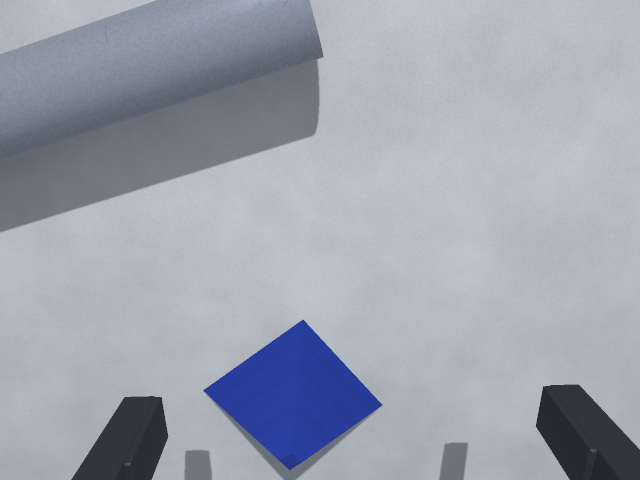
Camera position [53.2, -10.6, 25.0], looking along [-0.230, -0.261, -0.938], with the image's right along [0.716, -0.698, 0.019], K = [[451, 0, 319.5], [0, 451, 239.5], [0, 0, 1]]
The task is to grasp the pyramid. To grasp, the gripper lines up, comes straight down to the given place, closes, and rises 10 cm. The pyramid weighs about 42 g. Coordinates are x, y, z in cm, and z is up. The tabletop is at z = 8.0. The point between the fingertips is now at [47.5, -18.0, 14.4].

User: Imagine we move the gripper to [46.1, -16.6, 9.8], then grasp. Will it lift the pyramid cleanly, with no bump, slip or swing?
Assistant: No

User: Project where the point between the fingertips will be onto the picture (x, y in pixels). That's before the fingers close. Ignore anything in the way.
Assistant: [288, 326]

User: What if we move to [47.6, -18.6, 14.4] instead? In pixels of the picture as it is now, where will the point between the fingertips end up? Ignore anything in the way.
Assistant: [366, 419]

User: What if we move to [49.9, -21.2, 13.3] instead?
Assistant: [469, 399]

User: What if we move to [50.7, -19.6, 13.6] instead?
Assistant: [462, 362]

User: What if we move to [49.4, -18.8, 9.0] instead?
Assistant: [389, 299]

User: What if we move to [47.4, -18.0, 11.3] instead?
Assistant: [341, 351]

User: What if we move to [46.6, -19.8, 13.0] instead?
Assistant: [364, 425]

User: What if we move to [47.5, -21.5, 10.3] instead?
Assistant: [403, 388]
